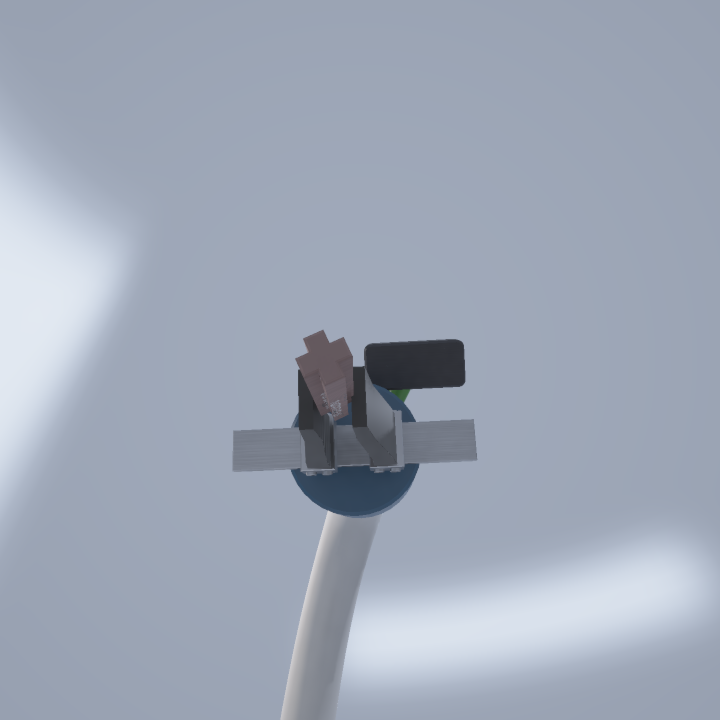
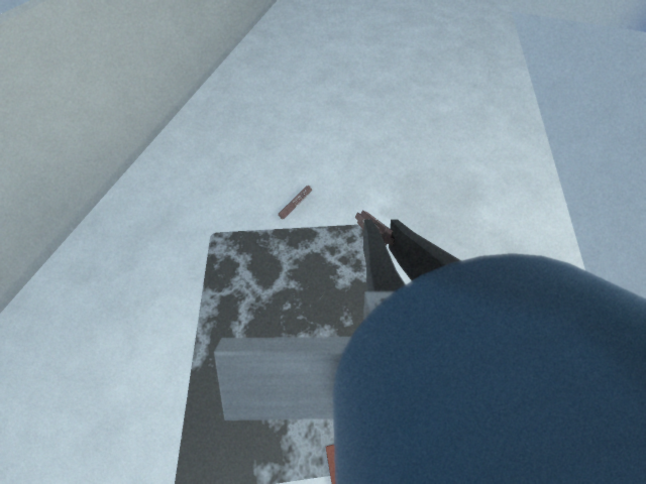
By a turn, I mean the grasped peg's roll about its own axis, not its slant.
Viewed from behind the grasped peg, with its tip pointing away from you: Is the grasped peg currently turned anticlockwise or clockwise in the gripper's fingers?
Clockwise
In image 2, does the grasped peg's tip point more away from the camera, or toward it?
Away
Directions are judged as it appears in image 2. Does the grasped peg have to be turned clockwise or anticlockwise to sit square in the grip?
Anticlockwise
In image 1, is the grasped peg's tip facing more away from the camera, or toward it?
Toward
